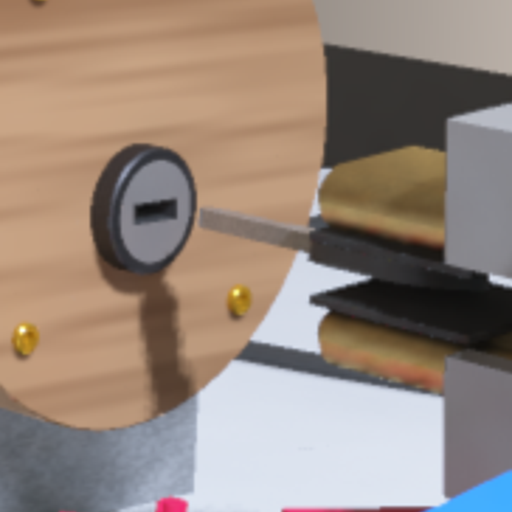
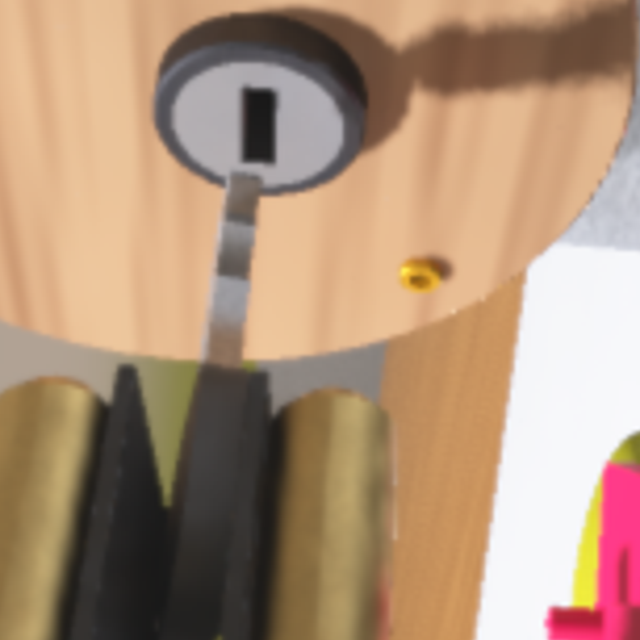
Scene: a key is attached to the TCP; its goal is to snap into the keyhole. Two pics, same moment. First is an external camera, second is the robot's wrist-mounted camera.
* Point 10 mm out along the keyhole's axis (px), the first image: (210, 224)
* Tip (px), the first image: (205, 216)
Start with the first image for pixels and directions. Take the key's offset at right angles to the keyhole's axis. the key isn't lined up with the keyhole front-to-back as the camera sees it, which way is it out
back, away from the camera
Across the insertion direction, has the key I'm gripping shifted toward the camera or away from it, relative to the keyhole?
It has shifted away from the camera.
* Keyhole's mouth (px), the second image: (258, 126)
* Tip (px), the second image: (242, 182)
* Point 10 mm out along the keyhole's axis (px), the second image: (248, 212)
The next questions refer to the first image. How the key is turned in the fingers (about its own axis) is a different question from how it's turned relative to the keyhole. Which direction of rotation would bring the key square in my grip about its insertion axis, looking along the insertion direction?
Counterclockwise
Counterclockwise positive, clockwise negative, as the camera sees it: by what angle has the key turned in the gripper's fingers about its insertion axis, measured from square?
-13°
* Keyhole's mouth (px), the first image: (155, 211)
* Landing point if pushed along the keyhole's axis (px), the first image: (161, 205)
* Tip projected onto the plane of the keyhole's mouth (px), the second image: (251, 114)
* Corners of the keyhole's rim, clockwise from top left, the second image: (241, 85), (278, 89), (275, 164), (240, 161)
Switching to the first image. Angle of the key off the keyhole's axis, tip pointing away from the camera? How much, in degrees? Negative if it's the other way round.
0
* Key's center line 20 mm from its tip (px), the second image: (217, 378)
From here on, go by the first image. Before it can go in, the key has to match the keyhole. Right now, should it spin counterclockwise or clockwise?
counterclockwise
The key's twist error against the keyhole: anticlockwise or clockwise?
The twist error is clockwise.
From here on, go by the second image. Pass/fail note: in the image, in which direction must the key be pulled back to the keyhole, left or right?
Right
